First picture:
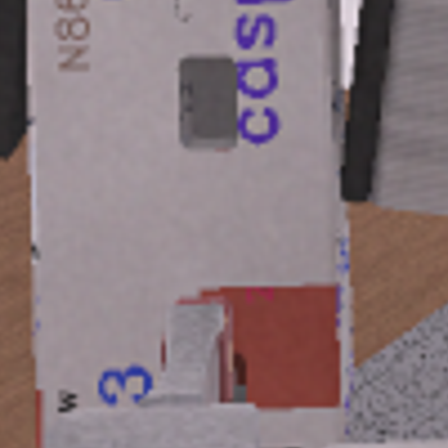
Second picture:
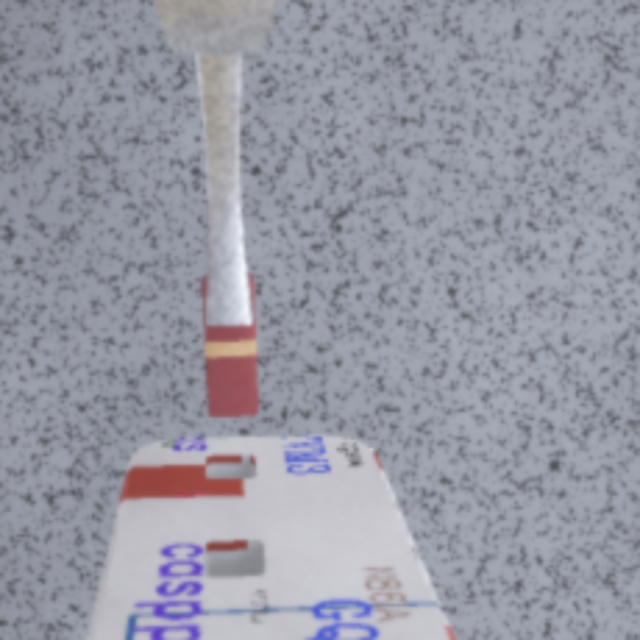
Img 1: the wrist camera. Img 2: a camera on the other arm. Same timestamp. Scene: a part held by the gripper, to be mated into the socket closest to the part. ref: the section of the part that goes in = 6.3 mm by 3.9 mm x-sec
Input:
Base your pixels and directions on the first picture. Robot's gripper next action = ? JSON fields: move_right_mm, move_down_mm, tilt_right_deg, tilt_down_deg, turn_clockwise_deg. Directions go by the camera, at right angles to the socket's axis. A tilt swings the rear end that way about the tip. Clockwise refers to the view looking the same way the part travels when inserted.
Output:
{"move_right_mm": 0.3, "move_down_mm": 5.2, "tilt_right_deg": -2, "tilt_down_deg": -2, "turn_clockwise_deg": 0}
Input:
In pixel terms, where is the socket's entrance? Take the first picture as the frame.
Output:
(217, 400)
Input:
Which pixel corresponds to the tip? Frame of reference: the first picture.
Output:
(204, 343)
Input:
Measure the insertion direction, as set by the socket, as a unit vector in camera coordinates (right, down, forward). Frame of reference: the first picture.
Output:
[0.04, 0.06, 1.00]
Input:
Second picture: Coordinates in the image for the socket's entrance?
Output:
(231, 466)
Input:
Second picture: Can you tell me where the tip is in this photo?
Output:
(233, 408)
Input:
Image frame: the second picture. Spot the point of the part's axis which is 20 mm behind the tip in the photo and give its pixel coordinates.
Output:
(222, 150)
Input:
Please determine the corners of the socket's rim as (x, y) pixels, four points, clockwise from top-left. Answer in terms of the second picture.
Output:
(206, 455), (254, 454), (257, 478), (205, 479)
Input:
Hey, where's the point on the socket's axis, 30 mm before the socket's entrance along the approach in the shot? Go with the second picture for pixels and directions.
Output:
(231, 100)
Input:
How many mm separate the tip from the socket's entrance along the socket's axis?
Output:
6.3 mm
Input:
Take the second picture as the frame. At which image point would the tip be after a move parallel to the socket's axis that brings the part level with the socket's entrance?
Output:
(233, 486)
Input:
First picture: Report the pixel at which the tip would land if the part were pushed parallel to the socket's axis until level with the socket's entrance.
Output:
(213, 323)
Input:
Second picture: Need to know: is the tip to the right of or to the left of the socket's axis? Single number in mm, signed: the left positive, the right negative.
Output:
-0.2
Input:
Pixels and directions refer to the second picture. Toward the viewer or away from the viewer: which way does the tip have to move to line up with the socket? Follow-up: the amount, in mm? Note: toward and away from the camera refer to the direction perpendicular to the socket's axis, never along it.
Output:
5.2 mm away
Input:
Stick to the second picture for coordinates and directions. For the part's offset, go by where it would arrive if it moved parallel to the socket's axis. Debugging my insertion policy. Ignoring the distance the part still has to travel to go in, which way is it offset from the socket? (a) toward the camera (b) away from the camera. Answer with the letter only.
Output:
a
